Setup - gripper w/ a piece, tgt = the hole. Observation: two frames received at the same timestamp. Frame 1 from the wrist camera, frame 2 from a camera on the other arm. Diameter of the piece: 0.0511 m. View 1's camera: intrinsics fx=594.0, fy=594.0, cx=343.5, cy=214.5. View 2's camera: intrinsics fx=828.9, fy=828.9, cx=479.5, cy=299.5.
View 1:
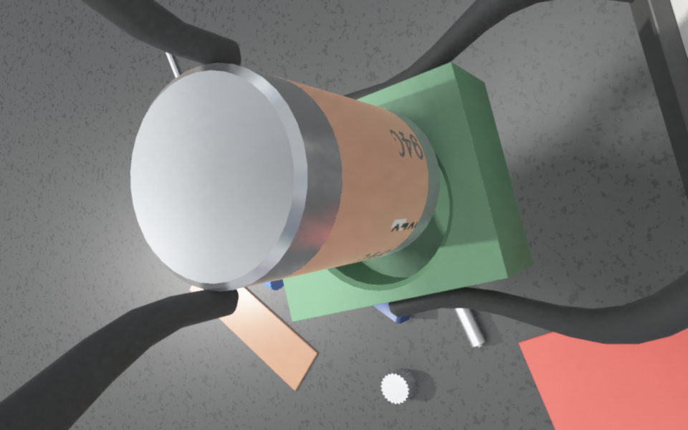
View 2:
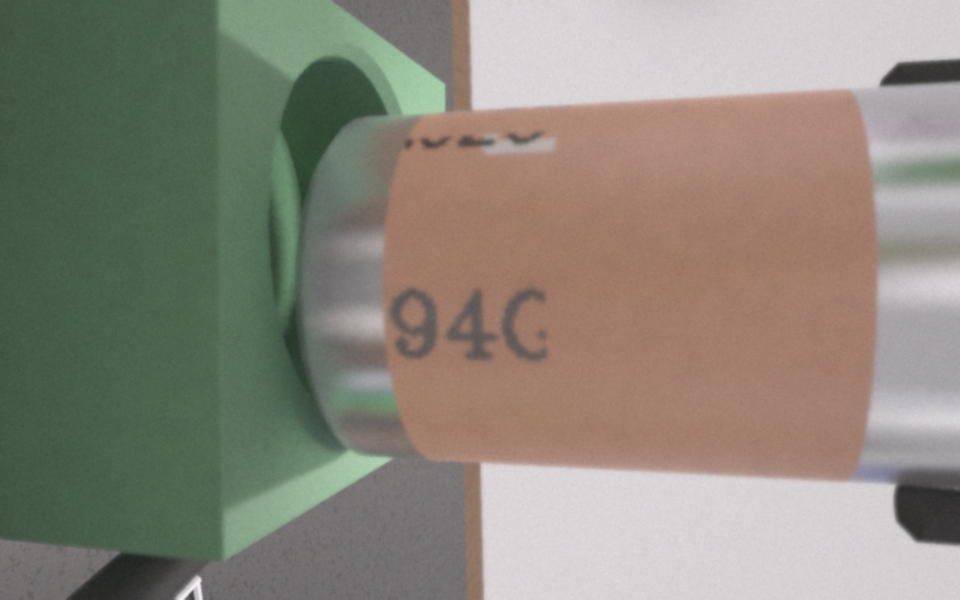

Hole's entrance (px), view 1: [372, 207]
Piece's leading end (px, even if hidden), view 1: [371, 182]
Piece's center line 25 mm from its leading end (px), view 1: [336, 181]
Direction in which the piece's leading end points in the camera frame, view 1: [0.48, -0.03, 0.88]
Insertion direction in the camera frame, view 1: [0.48, -0.03, 0.88]
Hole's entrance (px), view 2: [361, 236]
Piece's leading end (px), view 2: [366, 287]
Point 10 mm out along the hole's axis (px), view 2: [422, 235]
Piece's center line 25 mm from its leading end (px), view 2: [526, 287]
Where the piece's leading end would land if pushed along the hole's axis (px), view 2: [354, 287]
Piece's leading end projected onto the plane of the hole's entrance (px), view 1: [374, 182]
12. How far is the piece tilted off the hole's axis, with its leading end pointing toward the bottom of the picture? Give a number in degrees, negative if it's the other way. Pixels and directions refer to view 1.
0
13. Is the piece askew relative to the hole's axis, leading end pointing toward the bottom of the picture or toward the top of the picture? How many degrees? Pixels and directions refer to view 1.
0°
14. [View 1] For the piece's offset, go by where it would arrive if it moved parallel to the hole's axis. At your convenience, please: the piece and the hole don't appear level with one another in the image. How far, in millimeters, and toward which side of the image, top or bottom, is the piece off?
Toward the top, 8.5 mm
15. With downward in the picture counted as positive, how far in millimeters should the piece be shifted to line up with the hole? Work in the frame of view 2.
-8.0 mm
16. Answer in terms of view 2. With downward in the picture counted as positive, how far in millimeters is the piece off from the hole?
+8.0 mm
